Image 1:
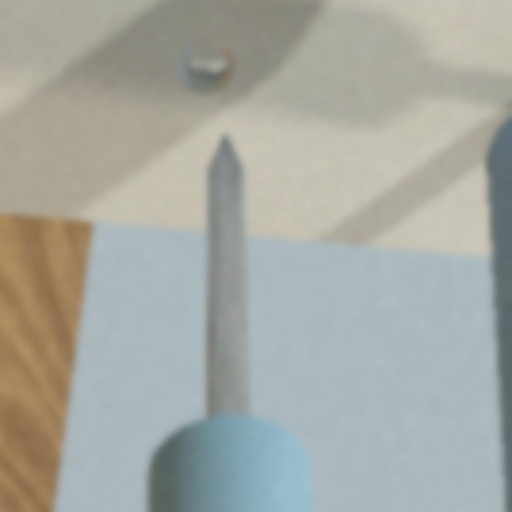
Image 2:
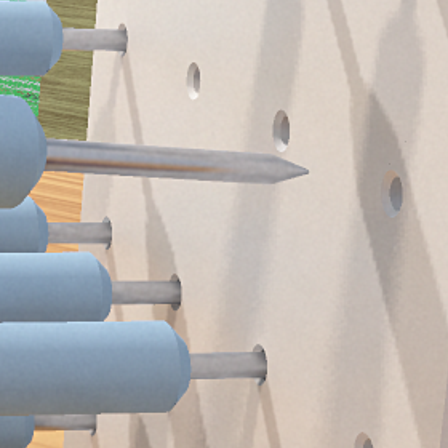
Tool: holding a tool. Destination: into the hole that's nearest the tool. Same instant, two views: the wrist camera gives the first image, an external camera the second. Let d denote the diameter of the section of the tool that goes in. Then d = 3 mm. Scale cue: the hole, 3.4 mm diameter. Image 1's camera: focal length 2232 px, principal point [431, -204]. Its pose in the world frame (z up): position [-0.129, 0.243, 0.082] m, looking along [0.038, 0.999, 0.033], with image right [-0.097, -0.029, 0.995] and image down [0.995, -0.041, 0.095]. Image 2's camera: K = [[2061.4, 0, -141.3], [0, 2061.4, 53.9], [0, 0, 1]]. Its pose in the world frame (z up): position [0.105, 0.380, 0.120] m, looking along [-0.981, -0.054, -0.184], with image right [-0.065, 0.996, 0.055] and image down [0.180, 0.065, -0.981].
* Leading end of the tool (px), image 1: [225, 136]
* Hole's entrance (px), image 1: [205, 66]
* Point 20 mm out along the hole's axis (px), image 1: [180, 182]
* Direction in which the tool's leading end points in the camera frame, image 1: [-0.09, -0.51, 0.86]
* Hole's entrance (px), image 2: [391, 193]
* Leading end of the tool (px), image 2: [307, 171]
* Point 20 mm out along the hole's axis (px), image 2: [202, 193]
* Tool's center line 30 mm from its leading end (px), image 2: [44, 154]
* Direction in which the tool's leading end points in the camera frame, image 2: [0.90, 0.08, 0.43]
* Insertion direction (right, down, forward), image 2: [0.98, 0.02, 0.21]
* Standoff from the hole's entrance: 9.7 mm
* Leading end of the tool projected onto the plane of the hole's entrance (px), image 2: [399, 172]
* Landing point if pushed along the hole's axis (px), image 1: [235, 82]
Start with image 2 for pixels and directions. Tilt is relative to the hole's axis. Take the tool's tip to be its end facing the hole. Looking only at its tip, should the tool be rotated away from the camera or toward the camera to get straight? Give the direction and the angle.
Toward the camera, 14°
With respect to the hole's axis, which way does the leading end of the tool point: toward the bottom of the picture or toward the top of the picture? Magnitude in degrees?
Down, 3 deg
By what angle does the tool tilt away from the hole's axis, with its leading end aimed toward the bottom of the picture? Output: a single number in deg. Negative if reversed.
3
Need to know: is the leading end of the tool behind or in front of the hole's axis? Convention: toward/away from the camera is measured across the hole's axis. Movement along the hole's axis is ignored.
In front
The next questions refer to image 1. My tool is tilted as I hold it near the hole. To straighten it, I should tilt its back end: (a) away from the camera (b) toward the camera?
b
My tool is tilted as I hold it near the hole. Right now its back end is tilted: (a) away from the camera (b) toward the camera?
a
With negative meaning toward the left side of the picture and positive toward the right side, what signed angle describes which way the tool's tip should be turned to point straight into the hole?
+7°
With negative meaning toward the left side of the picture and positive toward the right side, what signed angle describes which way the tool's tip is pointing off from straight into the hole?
-7°
